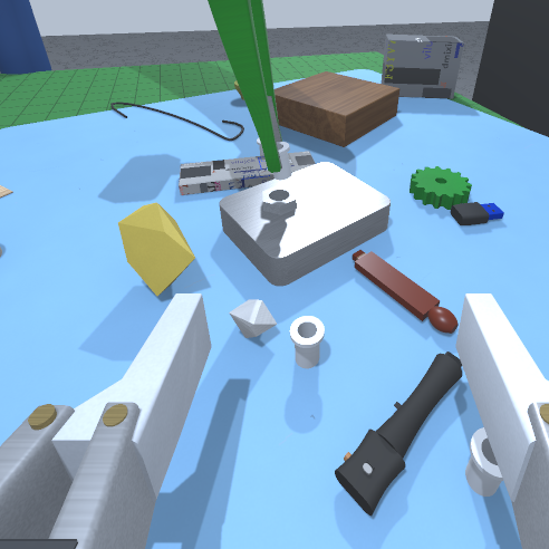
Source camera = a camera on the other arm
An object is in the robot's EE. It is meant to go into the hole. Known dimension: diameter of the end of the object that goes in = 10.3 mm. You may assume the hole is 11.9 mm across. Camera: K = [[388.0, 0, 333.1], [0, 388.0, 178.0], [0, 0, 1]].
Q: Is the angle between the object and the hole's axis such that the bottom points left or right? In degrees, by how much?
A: 9° right

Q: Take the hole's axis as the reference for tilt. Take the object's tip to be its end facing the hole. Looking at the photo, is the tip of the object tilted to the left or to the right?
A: To the right.

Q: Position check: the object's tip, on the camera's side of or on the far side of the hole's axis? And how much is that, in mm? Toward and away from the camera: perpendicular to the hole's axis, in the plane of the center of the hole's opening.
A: 2.2 mm to the far side

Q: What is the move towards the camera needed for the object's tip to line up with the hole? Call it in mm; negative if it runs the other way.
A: +2.2
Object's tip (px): (283, 175)
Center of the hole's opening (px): (279, 195)
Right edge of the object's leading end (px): (292, 173)
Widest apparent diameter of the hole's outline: 21 px
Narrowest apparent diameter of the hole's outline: 11 px
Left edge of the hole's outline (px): (268, 195)
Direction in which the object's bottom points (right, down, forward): [0.13, 0.84, 0.52]
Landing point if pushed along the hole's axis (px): (283, 192)
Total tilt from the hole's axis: 9°
